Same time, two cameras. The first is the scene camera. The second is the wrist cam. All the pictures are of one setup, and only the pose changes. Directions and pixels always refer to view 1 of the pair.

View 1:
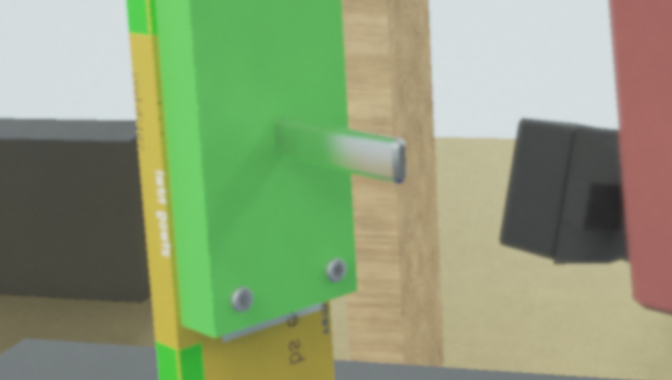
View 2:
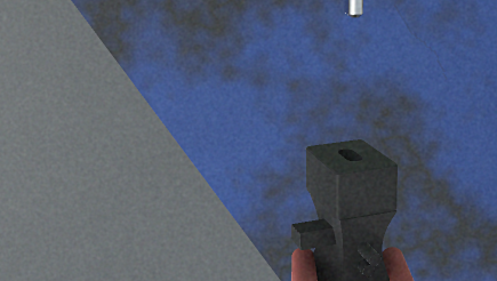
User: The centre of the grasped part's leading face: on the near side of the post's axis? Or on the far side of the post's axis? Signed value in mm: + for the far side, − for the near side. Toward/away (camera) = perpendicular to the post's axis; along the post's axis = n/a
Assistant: -1
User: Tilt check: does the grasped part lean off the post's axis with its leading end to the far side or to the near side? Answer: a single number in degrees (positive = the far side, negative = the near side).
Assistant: -2
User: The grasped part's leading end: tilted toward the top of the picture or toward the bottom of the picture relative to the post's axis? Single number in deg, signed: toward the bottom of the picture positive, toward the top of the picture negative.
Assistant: -2
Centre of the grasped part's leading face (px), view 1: (538, 182)
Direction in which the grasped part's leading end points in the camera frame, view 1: [-0.70, -0.17, 0.70]

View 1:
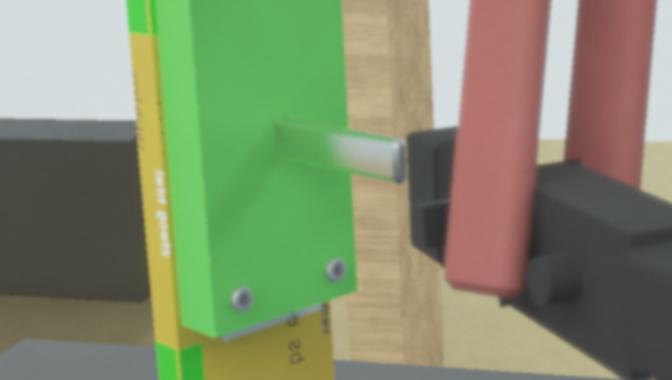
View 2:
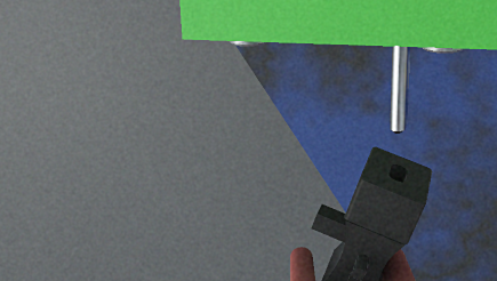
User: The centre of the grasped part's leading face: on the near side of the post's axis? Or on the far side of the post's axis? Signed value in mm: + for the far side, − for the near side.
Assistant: 1
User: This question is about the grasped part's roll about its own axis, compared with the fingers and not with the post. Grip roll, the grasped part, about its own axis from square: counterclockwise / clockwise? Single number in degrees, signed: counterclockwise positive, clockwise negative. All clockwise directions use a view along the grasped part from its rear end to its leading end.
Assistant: 16
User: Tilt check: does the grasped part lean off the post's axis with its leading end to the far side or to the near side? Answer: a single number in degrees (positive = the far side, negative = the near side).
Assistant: 18
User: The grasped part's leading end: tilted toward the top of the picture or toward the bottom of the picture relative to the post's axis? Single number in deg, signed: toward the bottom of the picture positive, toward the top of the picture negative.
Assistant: -7
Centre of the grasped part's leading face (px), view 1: (449, 184)
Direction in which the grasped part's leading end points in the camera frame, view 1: [-0.40, -0.21, 0.89]

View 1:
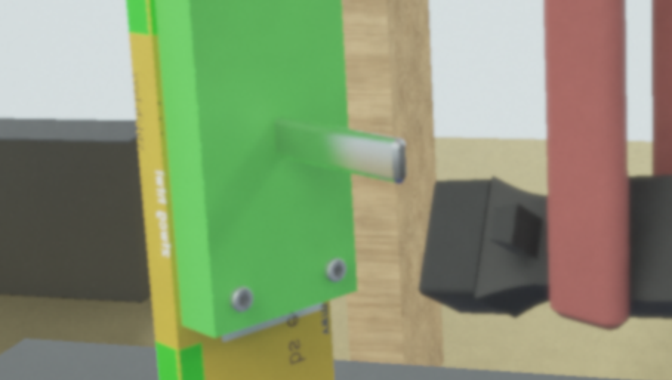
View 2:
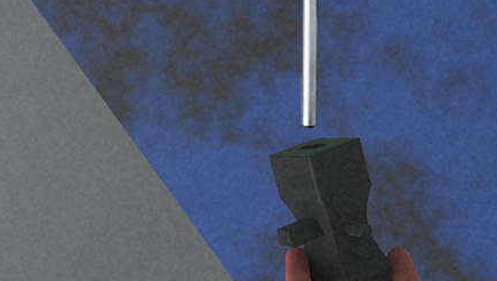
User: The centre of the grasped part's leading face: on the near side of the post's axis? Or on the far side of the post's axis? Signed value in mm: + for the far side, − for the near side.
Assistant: 6
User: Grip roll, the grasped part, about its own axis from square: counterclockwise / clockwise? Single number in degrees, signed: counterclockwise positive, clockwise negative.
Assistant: -30
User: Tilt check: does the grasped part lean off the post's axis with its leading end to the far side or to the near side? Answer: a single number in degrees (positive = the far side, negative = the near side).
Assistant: -12
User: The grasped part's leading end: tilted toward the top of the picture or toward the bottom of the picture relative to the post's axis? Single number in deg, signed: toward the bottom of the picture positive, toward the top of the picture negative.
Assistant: 12
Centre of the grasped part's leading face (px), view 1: (448, 247)
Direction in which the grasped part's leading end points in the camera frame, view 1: [-0.84, 0.04, 0.55]

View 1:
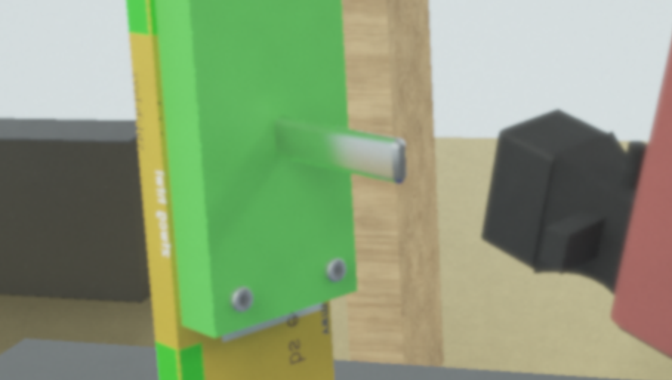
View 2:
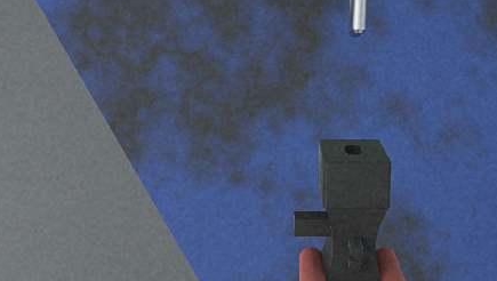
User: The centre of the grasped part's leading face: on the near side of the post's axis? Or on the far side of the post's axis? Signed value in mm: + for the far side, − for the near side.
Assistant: -1
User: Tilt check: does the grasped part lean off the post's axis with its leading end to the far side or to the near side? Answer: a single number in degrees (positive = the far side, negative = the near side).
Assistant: -9
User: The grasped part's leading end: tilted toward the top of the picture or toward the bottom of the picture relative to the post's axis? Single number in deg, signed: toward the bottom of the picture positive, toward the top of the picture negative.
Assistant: -14
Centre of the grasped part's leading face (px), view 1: (519, 173)
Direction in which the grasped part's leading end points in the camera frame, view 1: [-0.71, -0.39, 0.58]

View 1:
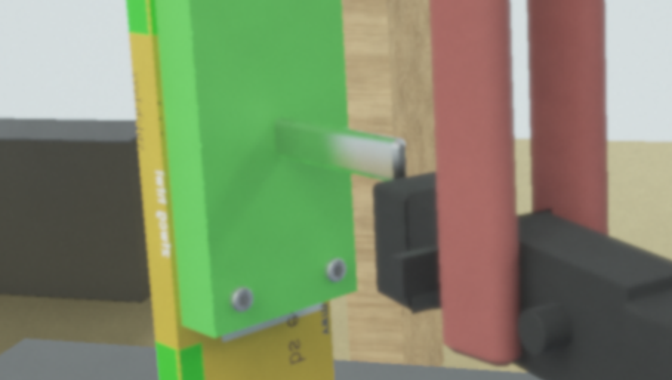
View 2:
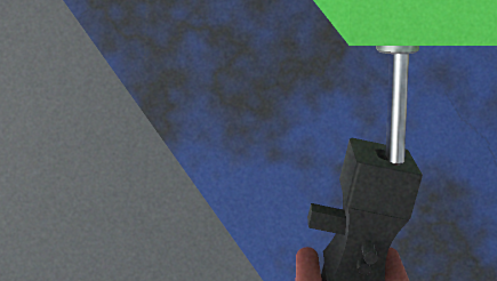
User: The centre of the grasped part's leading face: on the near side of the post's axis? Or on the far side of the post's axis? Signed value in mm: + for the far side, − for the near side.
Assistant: 4
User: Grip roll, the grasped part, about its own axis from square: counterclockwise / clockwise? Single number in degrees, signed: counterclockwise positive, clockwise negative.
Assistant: 1
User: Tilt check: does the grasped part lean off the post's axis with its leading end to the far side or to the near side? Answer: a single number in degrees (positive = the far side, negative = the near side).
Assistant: 11
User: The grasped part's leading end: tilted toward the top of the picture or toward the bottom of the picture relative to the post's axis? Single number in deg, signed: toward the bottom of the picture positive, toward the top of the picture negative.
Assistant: -6
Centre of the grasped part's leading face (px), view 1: (411, 230)
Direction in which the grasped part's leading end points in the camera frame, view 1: [-0.51, -0.20, 0.83]

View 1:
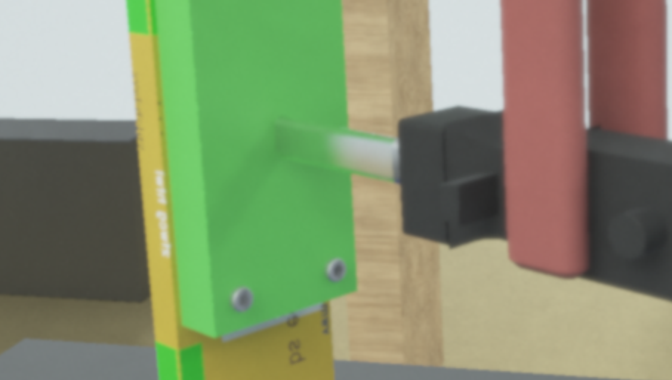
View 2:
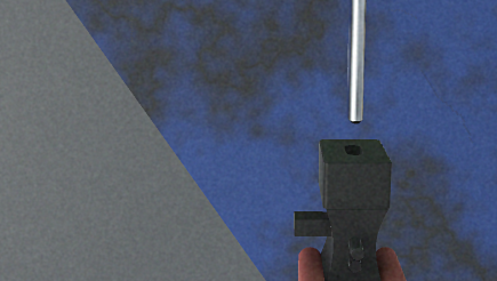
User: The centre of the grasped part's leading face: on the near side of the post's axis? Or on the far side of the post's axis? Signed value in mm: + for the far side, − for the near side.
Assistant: 0
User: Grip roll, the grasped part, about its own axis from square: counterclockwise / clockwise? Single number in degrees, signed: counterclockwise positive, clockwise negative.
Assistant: 0
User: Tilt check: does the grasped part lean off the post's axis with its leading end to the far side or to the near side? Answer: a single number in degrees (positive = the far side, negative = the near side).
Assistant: 0
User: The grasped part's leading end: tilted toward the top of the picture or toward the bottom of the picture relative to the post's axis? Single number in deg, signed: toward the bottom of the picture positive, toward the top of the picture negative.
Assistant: 0
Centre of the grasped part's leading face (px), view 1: (431, 169)
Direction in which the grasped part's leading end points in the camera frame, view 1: [-0.68, -0.14, 0.72]
